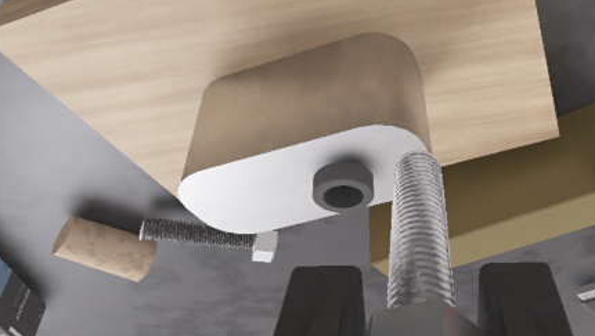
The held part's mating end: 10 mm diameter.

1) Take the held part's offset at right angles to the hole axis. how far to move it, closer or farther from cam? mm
farther, 24.5 mm

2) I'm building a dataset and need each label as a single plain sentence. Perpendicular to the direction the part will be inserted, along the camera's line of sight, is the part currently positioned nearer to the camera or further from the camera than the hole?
It is positioned nearer to the camera.

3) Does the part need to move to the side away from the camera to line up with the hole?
Yes

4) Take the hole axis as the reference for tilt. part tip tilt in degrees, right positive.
5

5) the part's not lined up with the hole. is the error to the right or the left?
to the right

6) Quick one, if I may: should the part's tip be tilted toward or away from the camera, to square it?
Toward

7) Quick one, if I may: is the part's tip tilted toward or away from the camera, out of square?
Away
